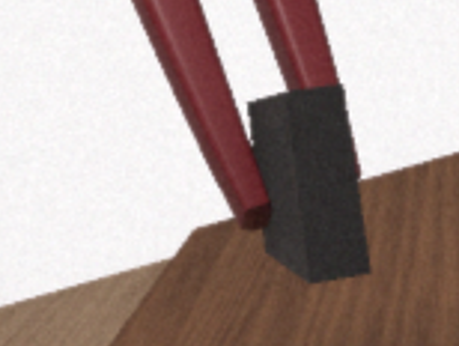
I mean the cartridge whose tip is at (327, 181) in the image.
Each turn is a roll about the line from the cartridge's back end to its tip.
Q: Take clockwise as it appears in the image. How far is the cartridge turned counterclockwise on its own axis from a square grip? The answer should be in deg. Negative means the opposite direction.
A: -8

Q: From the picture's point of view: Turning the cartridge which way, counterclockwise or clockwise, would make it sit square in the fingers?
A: Counterclockwise

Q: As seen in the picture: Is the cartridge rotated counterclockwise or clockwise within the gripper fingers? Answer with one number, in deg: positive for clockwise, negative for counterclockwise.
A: 8

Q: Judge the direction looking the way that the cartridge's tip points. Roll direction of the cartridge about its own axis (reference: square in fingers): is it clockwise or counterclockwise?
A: Counterclockwise
